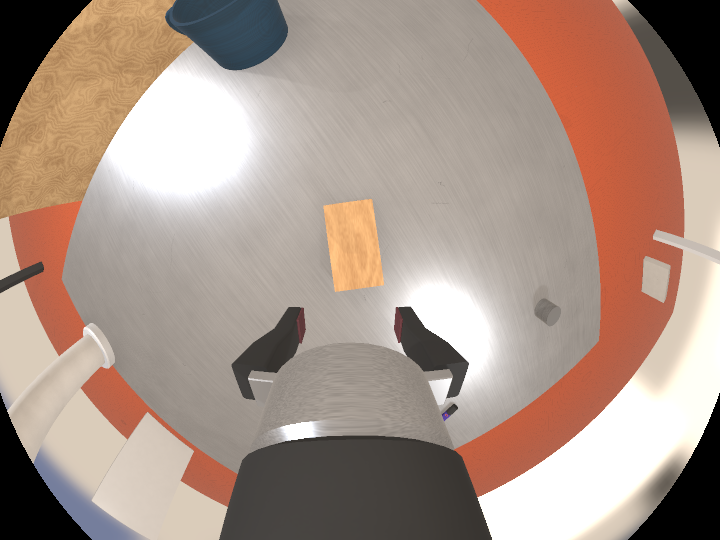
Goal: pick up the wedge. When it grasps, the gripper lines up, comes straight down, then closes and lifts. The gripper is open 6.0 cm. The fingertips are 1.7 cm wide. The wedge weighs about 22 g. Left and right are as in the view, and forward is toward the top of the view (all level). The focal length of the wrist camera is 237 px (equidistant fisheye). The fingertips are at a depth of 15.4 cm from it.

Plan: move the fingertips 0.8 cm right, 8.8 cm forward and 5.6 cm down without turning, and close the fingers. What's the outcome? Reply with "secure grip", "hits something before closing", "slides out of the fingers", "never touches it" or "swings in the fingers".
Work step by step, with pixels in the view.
Open fingertips: (320, 185) and (395, 186)
Their height above the table: 1.0 cm
Way in: clear.
Between the pads: nothing. They close 3.0 cm to the side of it.
Answer: never touches it
